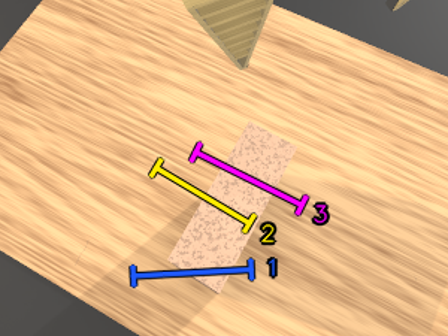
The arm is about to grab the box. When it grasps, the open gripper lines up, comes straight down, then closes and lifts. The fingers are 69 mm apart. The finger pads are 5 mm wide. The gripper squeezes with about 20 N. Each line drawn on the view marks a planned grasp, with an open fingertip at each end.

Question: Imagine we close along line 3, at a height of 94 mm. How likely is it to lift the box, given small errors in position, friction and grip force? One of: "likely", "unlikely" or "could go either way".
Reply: likely
